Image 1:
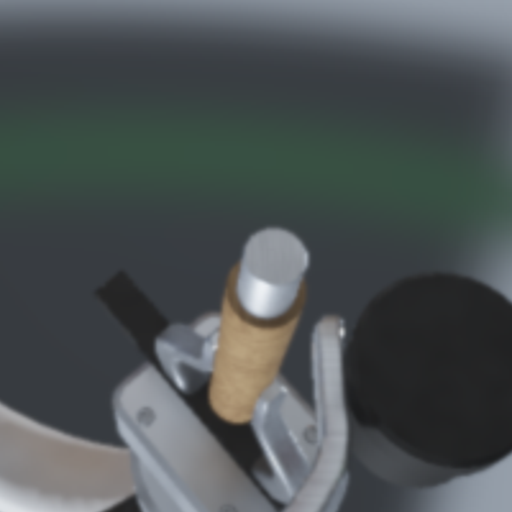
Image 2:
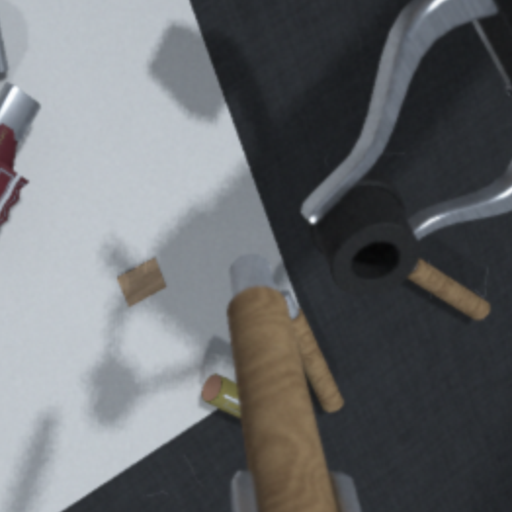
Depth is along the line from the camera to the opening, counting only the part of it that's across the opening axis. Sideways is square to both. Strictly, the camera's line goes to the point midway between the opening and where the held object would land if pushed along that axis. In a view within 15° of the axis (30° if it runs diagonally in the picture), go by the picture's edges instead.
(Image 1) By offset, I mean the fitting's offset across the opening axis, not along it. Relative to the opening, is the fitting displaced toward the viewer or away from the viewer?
Away from the viewer
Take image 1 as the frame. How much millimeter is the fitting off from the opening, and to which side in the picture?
27.1 mm to the left
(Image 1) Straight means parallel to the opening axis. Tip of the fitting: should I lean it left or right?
Left.
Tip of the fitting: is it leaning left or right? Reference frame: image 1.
Right.
